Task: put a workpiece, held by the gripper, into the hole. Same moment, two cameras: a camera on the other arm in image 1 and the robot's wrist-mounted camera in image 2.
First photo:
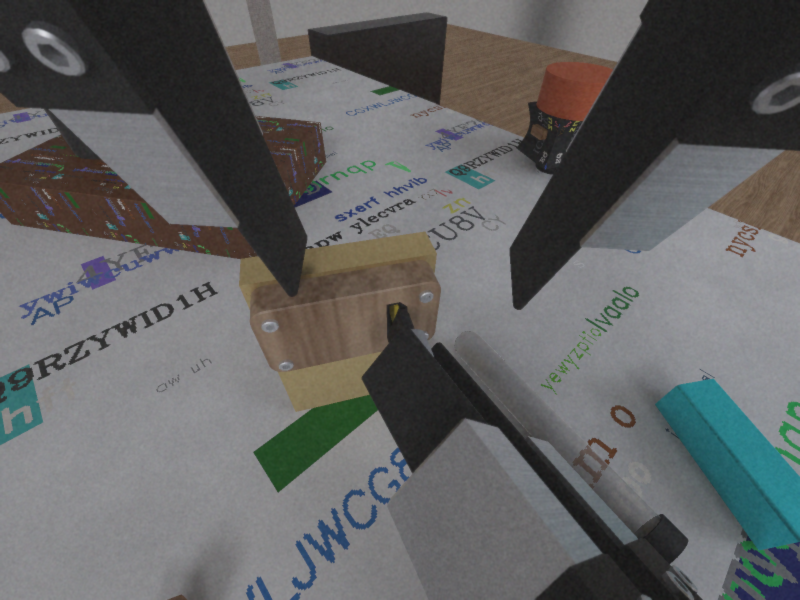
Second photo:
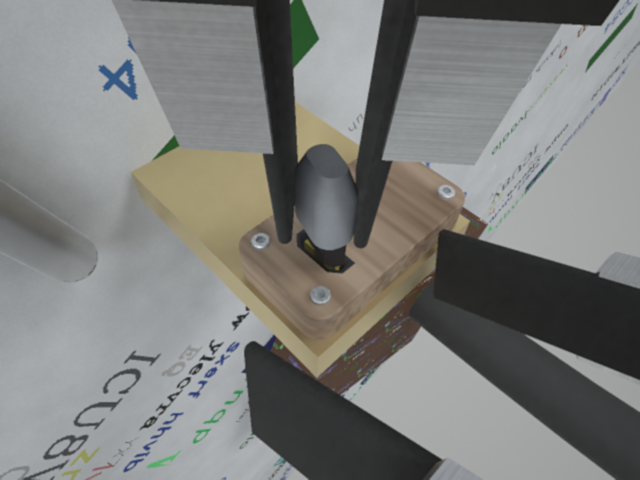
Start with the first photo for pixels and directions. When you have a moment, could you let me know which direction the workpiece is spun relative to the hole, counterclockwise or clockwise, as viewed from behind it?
Clockwise

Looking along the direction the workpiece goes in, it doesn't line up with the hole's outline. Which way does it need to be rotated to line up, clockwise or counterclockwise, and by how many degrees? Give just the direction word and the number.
counterclockwise 16
